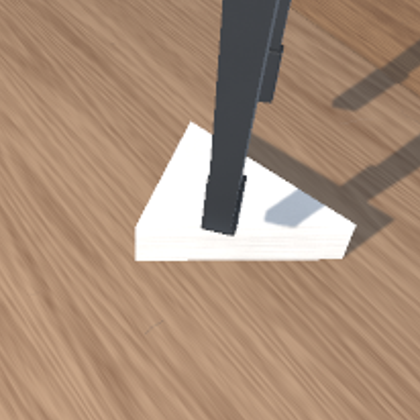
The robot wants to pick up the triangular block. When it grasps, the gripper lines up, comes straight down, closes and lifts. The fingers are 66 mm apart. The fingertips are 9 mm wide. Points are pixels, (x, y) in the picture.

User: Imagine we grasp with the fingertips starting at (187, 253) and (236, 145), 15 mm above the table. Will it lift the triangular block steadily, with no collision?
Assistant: Yes
